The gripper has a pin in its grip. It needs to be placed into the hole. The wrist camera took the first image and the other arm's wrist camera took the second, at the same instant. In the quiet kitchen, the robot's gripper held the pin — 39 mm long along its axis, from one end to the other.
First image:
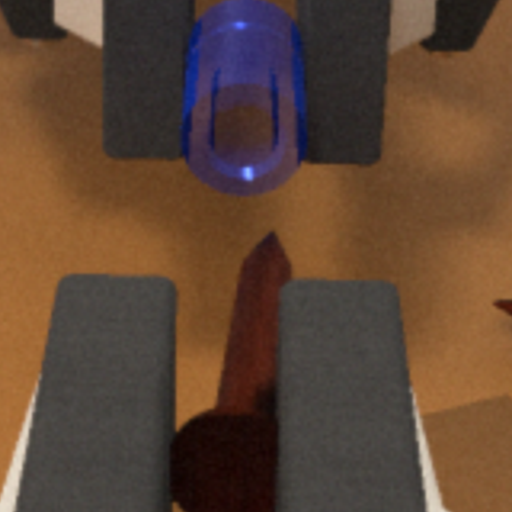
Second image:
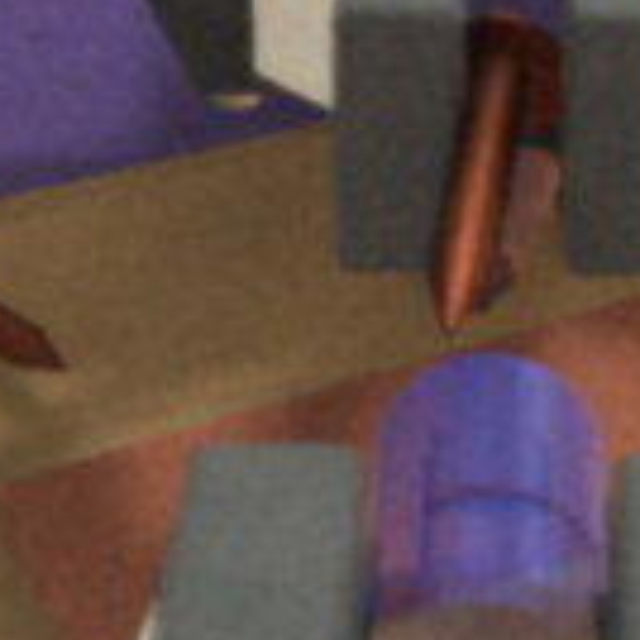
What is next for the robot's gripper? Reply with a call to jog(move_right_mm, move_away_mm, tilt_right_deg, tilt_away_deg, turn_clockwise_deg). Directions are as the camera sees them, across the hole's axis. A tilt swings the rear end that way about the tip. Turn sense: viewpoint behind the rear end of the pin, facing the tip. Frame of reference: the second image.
jog(3.0, -1.5, -5, 3, 0)
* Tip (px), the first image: [272, 234]
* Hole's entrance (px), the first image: [244, 140]
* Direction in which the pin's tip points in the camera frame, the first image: [0.05, -0.38, 0.93]
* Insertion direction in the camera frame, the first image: [-0.03, -0.42, 0.91]
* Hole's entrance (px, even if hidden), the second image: [488, 448]
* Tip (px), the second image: [448, 333]
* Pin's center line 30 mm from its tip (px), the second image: [489, 128]
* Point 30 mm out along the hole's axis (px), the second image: [493, 226]
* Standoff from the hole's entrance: 16.7 mm
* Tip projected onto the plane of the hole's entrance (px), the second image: [441, 466]
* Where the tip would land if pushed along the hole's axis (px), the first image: [271, 153]
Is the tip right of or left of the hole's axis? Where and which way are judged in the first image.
Right
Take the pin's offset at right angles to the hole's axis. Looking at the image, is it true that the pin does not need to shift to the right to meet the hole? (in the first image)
Yes
